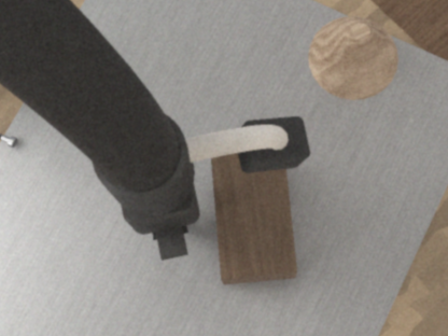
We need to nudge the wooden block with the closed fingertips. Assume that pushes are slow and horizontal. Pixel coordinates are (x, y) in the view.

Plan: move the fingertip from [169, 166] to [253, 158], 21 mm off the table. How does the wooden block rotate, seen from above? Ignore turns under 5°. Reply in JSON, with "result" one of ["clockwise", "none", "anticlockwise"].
{"result": "clockwise"}
